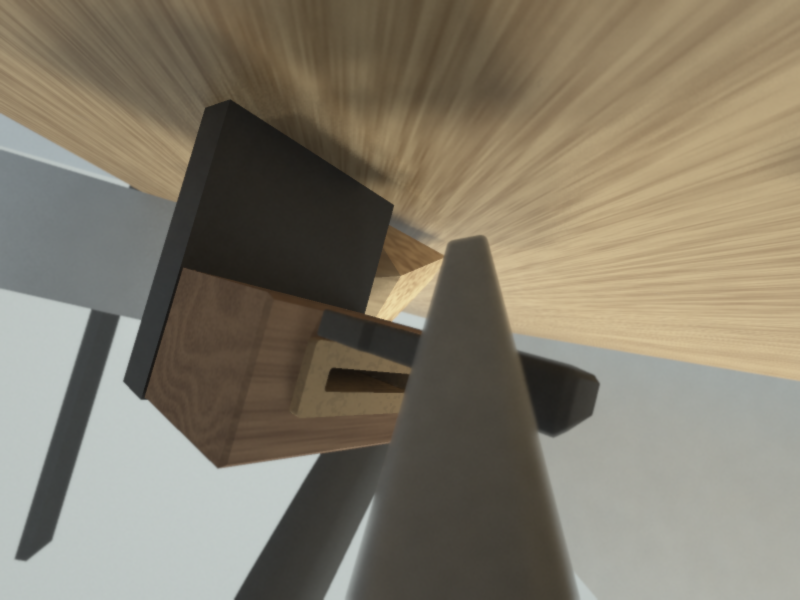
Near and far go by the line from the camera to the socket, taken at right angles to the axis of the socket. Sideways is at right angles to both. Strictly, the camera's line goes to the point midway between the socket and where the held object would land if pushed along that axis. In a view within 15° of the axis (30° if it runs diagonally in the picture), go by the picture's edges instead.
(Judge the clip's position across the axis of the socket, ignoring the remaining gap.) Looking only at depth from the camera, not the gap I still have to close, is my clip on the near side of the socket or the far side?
It's on the near side.

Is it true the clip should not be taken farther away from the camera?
No

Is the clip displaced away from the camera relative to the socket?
No

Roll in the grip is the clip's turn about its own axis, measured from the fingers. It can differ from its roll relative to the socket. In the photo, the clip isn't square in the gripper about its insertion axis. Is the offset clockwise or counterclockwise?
Counterclockwise

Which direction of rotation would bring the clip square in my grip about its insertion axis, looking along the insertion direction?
Clockwise

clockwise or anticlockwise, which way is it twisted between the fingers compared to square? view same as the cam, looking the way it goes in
anticlockwise

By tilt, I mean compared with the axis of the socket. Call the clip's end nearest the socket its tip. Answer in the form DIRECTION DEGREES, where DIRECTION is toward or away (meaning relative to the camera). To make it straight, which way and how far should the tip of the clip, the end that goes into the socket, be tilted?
away 6

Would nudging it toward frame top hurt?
Yes
